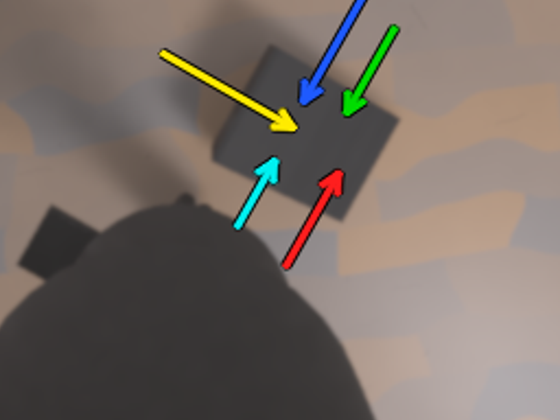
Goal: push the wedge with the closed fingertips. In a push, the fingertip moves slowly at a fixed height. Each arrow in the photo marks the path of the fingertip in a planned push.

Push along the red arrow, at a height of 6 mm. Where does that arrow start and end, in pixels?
From (286, 265) to (338, 173)

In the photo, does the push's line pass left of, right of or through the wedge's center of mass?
Right of it

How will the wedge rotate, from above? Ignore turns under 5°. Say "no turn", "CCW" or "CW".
CCW
